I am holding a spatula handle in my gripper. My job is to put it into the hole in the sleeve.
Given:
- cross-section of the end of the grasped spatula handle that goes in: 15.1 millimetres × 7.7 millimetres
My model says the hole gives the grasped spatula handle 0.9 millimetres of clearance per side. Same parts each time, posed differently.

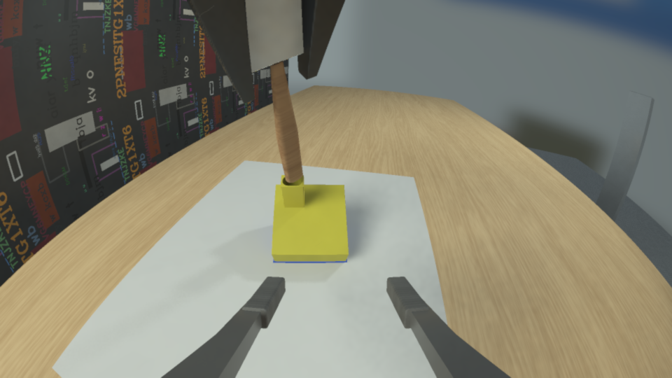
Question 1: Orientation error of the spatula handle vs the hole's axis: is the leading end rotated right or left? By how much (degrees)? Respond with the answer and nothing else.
3° right

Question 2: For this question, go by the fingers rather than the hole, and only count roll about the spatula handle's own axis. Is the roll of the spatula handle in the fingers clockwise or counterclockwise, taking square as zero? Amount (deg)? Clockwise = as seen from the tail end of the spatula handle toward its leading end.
0°

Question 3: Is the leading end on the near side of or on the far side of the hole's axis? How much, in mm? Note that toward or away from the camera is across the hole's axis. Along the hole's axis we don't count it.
2 mm to the near side

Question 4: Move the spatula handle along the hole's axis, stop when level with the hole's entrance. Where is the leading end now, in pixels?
x=295, y=182

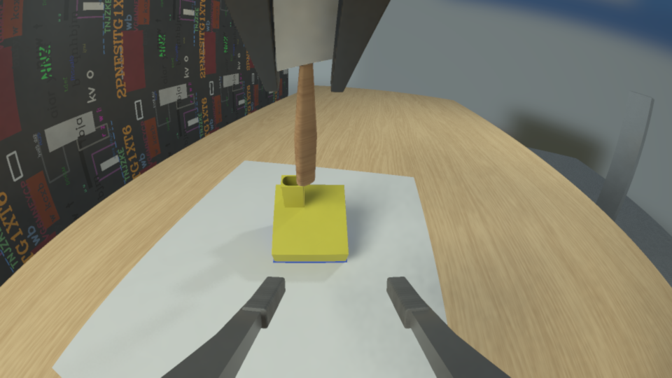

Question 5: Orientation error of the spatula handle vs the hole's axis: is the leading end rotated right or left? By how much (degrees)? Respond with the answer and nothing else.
0°

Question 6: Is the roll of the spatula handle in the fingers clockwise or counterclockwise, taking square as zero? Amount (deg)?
24° counterclockwise

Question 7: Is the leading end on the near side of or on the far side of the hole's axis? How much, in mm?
7 mm to the near side

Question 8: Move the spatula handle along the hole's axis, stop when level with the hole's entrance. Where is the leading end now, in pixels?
x=306, y=187

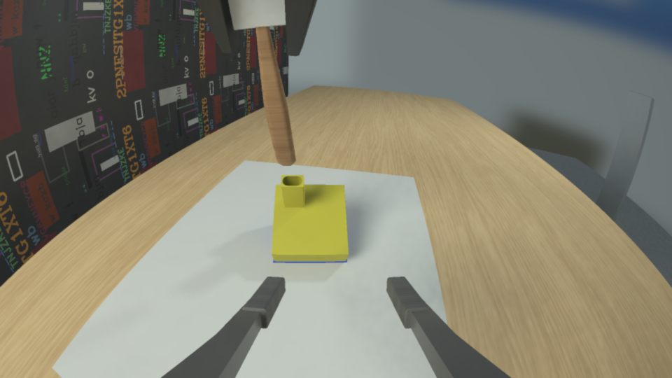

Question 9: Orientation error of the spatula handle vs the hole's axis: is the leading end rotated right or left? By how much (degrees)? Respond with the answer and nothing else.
4° right

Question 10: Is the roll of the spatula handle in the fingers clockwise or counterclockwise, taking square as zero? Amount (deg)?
6° counterclockwise

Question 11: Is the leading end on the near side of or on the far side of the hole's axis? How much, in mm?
4 mm to the far side

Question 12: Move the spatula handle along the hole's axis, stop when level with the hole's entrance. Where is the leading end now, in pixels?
x=288, y=177

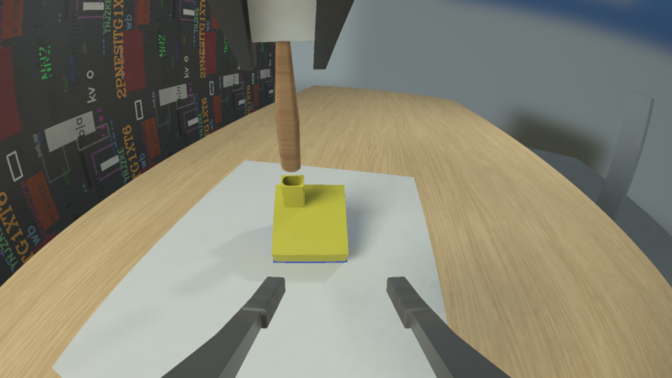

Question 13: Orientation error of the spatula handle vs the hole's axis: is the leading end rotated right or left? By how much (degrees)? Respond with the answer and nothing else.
0°

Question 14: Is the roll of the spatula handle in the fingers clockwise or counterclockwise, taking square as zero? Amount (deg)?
0°

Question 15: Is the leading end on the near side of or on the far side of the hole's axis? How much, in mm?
0 mm

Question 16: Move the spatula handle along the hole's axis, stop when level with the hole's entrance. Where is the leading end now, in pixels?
x=292, y=180

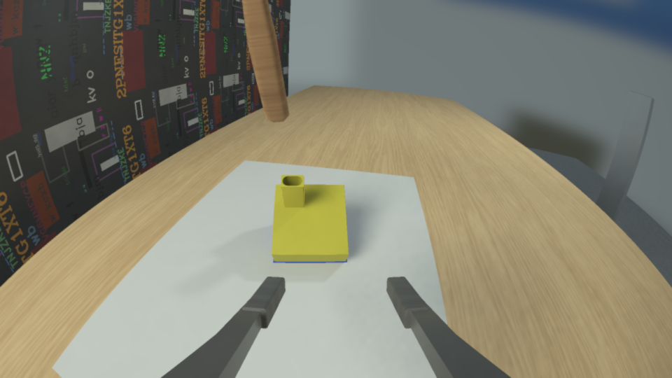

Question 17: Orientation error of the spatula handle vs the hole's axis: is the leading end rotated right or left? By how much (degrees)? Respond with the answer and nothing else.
5° right

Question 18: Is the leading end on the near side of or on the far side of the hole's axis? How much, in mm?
3 mm to the far side

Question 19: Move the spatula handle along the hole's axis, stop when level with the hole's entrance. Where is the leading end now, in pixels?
x=285, y=178

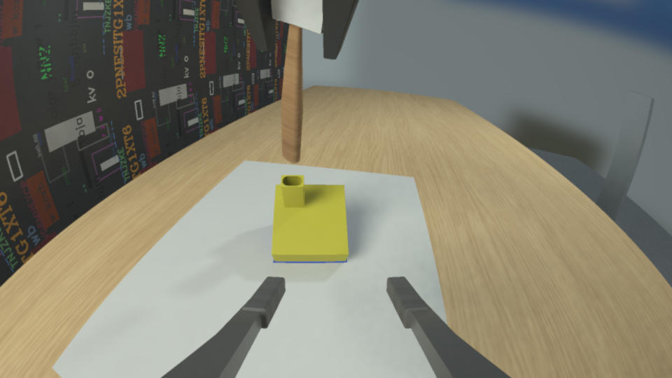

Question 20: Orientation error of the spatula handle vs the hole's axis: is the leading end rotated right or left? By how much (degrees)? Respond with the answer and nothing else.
3° left

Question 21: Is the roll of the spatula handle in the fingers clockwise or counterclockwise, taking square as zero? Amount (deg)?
16° clockwise

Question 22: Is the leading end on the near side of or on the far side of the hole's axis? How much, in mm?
5 mm to the far side

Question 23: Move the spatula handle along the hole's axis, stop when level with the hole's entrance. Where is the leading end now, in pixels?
x=292, y=176

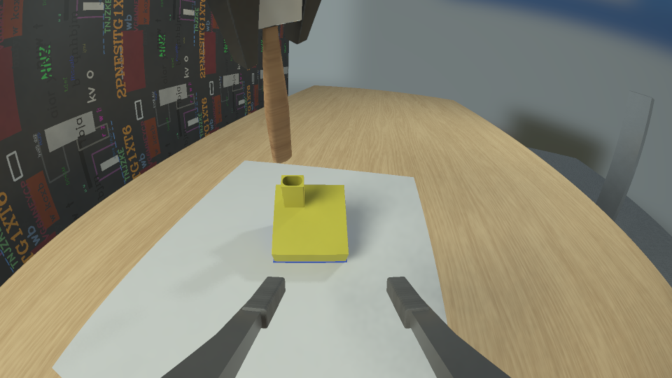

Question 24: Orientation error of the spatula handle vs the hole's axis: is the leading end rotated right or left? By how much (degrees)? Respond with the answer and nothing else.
0°

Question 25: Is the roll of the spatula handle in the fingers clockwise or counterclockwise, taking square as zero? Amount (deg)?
23° clockwise

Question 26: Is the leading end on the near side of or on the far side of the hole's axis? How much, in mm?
3 mm to the far side

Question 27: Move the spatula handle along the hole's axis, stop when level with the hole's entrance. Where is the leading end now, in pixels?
x=285, y=178

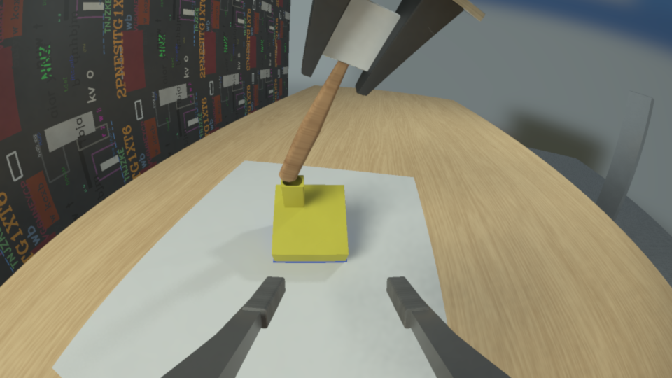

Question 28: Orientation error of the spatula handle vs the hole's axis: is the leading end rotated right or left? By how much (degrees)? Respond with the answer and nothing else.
21° left

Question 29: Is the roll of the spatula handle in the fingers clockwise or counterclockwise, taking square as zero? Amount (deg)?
0°

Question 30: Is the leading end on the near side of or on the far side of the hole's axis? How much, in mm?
1 mm to the far side

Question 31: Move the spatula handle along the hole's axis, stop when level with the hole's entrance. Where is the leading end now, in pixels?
x=286, y=180
